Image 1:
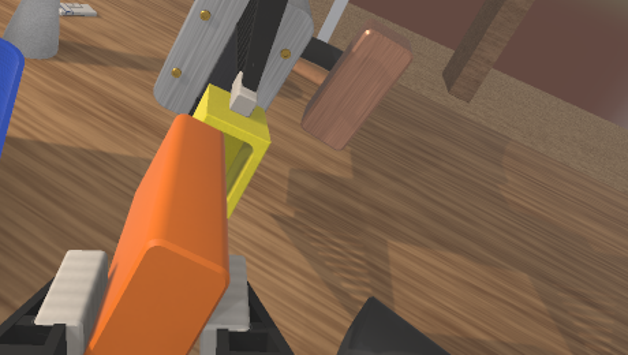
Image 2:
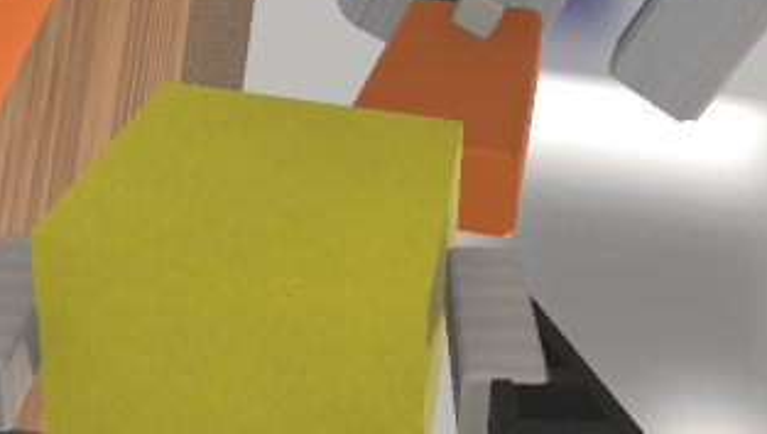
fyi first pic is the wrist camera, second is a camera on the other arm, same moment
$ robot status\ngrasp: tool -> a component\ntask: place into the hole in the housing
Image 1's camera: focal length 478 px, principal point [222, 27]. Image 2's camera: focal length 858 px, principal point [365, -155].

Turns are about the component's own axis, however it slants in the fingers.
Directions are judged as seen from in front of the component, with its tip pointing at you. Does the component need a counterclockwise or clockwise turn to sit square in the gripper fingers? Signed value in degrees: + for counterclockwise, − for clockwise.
-26
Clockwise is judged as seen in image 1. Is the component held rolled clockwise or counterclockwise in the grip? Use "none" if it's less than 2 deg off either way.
clockwise
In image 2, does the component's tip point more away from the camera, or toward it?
toward
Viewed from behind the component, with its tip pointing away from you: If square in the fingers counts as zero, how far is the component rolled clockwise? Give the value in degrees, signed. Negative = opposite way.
+26
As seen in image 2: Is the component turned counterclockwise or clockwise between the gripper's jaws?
counterclockwise
